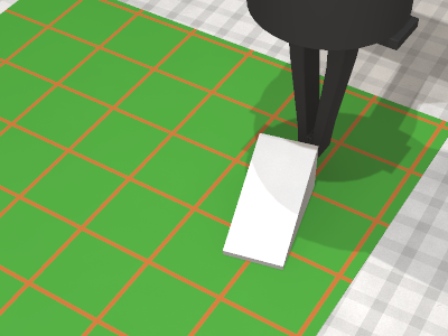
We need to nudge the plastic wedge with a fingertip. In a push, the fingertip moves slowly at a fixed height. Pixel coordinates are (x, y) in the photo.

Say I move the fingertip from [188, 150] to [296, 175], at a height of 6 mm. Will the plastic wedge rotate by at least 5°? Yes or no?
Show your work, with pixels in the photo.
In the photo, it goes mostly right.
The center of mass is at [275, 194]. Projected to the push's height, it's at [275, 200].
The push's line passes above the center of mass.
Pushing right, above the center of mass, turns it clockwise.
Answer: Yes
